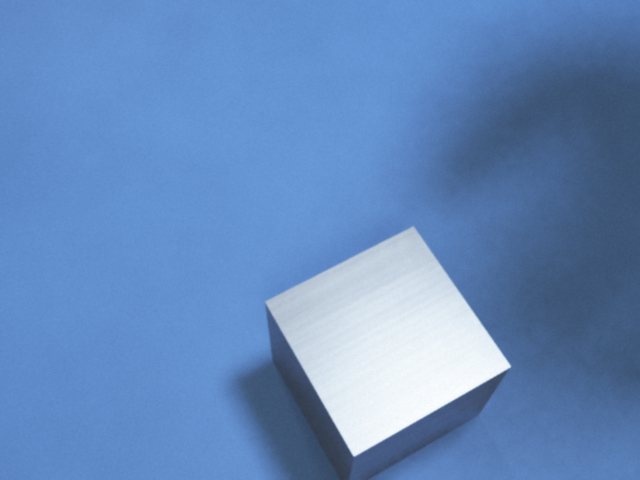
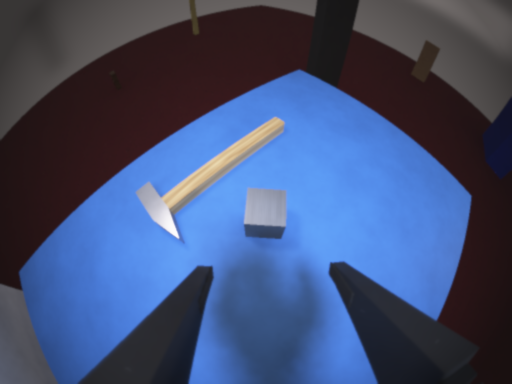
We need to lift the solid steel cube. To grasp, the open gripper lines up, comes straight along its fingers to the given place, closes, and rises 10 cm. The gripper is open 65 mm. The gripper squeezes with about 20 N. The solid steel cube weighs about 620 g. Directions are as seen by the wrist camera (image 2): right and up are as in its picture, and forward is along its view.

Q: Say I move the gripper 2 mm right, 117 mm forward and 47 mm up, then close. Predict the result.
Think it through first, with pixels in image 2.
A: Open fingertips: [235, 188] and [295, 188]
Their height above the table: 47 mm
Way in: clear.
Between the pads: nothing. They close 2 mm short of it.
Answer: The fingers miss it, and close on air.

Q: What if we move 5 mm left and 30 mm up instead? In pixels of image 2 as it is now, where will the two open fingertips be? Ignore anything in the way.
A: [202, 218] and [323, 216]

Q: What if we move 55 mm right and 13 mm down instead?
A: [311, 290] and [400, 275]

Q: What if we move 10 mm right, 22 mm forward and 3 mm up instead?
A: [235, 255] and [332, 251]

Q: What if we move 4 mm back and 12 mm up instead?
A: [210, 254] and [333, 250]

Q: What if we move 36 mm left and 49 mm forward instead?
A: [181, 246] and [262, 247]

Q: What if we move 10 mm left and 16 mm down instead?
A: [198, 295] and [310, 294]

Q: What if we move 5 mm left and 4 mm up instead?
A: [204, 264] and [321, 262]

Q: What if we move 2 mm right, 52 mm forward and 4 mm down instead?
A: [228, 252] and [309, 250]
